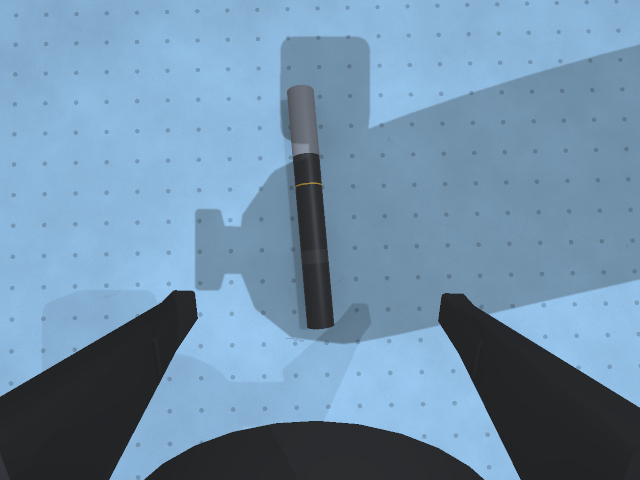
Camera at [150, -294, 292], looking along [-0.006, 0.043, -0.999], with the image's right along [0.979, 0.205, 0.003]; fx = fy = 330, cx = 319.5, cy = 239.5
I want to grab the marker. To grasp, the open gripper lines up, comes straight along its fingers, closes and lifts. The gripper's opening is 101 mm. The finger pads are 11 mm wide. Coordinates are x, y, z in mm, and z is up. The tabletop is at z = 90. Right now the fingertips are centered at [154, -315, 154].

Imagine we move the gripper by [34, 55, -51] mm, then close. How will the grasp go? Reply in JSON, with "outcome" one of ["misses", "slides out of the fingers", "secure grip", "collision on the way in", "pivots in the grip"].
{"outcome": "collision on the way in"}

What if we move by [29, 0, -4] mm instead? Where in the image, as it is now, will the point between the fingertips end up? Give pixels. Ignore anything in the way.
[384, 319]

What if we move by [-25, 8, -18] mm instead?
[269, 271]
